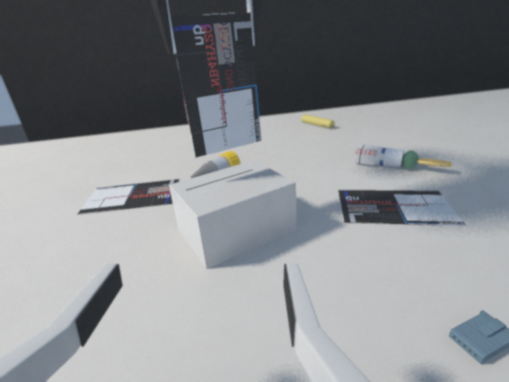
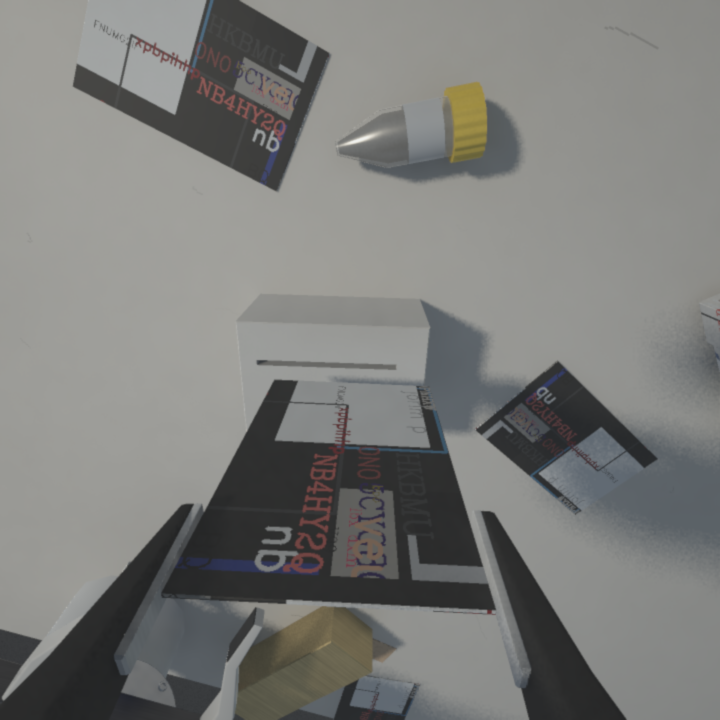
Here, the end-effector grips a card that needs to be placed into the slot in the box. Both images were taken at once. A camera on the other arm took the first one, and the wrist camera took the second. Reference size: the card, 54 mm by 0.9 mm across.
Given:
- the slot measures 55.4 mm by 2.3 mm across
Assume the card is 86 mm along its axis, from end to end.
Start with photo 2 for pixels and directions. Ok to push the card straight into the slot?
No. Tilt the card's rear end 3° to the far side, pivoting on its tip. Shift the card 10 mm left and 4 mm to the far side. Then slide it straight in.
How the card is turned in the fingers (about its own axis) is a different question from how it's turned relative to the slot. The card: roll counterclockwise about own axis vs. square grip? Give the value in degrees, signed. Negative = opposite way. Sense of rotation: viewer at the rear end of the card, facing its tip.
-2
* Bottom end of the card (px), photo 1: (229, 148)
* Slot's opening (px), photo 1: (221, 179)
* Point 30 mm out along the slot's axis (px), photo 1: (216, 140)
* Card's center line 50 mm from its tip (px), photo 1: (220, 76)
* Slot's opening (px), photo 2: (326, 364)
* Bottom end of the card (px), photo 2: (351, 383)
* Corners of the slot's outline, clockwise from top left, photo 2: (256, 359), (396, 364), (396, 370), (257, 365)
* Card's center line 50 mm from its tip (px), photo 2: (342, 470)
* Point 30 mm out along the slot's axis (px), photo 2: (317, 402)
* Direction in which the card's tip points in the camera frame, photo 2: [0.03, -0.36, 0.93]
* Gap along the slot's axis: 20 mm
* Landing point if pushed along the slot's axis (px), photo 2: (353, 360)
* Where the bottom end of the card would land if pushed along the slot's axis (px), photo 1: (232, 174)
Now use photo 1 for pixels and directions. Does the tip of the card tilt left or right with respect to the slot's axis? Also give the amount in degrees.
Right, 1°
